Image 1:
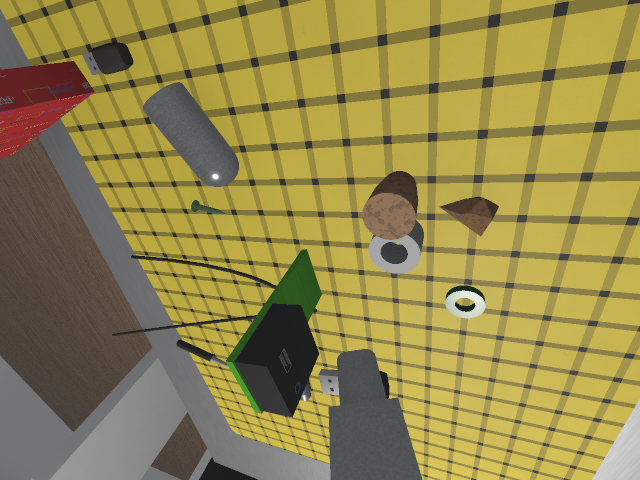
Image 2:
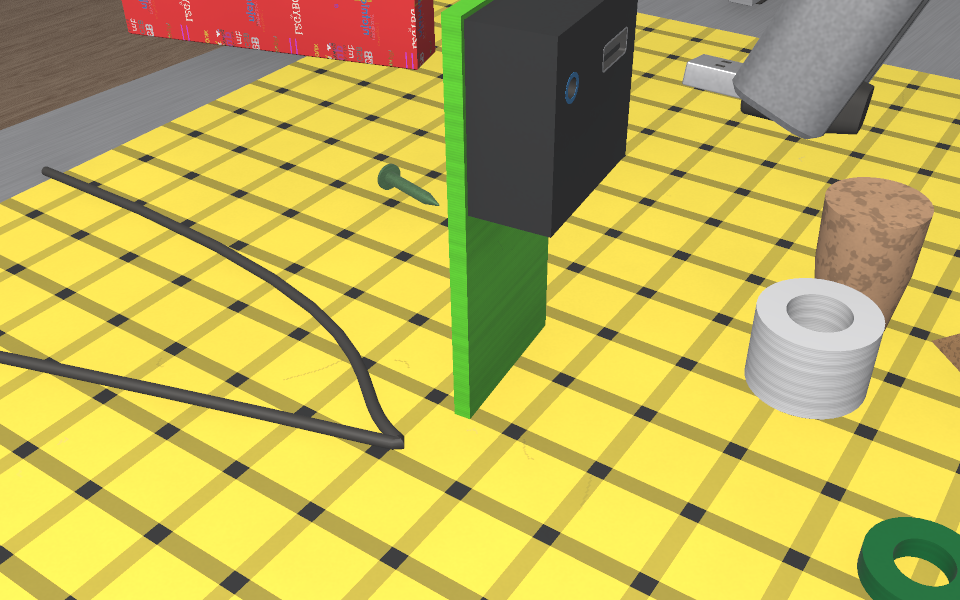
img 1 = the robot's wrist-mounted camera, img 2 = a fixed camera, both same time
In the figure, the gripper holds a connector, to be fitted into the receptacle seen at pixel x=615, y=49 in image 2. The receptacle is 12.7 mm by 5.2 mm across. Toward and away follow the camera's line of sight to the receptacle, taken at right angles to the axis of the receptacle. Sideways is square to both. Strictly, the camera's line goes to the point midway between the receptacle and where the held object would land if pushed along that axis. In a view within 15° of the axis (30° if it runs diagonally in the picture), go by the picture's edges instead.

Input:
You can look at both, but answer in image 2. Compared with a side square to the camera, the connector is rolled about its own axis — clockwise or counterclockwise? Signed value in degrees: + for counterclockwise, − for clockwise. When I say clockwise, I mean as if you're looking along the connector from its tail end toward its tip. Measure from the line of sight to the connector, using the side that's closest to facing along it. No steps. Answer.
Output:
10.7

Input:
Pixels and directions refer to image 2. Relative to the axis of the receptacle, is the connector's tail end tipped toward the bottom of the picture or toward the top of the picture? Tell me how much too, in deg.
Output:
2.9° down

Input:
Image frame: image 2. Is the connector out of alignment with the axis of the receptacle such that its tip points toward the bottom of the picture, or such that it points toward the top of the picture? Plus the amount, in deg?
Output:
2.9° up

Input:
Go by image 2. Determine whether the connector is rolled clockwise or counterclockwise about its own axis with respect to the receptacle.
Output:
clockwise

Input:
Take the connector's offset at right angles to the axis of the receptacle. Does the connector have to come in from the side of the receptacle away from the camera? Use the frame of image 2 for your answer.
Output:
No

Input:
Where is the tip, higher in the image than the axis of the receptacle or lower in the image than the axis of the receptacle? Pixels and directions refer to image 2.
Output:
lower

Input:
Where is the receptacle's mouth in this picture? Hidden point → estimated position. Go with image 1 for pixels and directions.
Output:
(285, 360)

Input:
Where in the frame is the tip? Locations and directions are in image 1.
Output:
(321, 381)

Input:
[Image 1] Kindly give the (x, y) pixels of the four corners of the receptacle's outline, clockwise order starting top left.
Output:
(283, 348), (291, 364), (287, 372), (279, 356)

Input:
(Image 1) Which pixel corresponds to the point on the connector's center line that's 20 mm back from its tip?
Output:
(359, 384)

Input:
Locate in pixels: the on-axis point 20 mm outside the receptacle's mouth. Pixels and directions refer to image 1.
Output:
(319, 365)

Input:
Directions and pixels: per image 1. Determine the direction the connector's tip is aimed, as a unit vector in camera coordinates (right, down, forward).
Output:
[-0.92, 0.09, 0.38]

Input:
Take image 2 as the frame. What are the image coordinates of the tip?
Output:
(692, 68)

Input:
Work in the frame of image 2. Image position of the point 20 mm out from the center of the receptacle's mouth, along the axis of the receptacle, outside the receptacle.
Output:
(706, 66)

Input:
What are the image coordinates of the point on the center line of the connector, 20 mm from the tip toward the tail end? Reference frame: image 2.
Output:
(793, 92)

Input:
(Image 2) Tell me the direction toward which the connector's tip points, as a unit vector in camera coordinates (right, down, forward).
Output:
[-0.89, -0.31, 0.34]

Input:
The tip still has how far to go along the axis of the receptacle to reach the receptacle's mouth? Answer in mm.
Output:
20 mm

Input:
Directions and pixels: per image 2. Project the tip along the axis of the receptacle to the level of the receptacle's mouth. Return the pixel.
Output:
(599, 51)

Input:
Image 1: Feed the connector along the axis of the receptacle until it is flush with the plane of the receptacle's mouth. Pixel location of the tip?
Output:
(288, 376)
